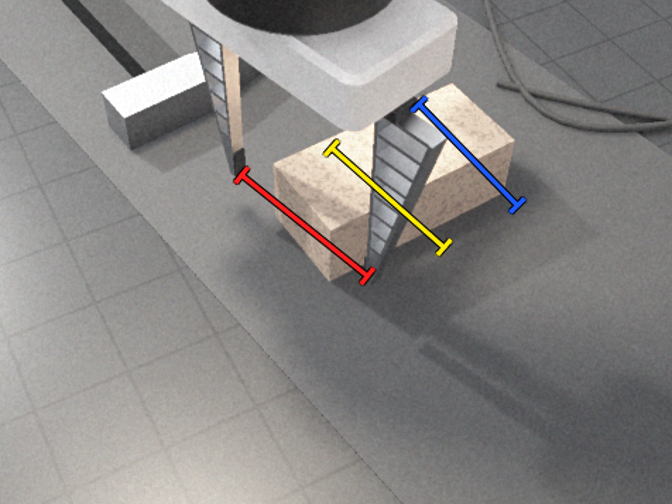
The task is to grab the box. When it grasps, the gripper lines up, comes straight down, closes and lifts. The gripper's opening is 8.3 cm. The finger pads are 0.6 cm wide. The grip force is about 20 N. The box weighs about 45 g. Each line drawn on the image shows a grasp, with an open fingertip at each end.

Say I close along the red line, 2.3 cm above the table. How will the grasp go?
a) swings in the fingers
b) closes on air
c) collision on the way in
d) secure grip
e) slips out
e
